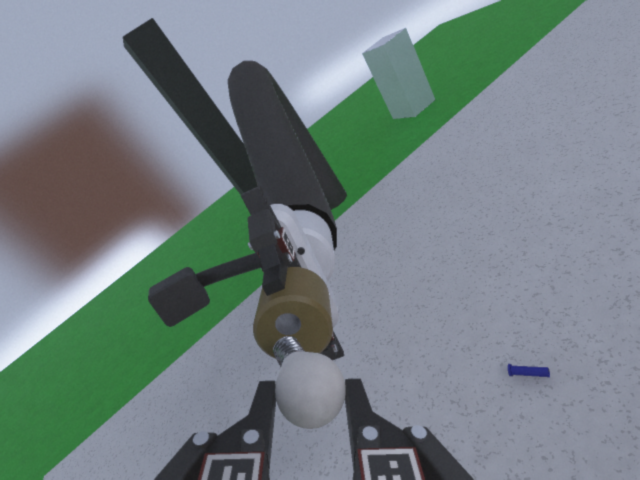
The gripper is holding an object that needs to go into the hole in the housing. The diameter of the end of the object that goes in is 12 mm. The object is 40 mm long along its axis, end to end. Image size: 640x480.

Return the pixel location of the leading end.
(285, 347)
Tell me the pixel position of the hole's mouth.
(288, 324)
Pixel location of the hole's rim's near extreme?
(289, 313)
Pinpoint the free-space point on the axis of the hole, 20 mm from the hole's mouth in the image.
(285, 350)
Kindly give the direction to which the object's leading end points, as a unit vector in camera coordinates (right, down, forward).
[-0.42, -0.33, 0.85]
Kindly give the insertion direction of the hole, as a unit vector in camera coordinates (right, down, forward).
[-0.03, -0.36, 0.93]
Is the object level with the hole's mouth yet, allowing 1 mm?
No
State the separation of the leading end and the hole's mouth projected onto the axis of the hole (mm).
19
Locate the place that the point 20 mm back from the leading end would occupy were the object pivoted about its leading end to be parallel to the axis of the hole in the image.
(282, 380)
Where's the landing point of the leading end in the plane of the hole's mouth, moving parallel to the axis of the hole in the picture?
(287, 321)
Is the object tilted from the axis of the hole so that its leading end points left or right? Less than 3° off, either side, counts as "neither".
Left
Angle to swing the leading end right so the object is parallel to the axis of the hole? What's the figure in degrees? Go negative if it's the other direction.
23
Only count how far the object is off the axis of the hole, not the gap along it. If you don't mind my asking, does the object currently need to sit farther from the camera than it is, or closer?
farther
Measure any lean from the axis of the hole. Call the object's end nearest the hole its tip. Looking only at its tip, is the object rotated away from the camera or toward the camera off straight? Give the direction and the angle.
Away from the camera, 3°
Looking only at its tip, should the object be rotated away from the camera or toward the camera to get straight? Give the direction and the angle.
Toward the camera, 3°
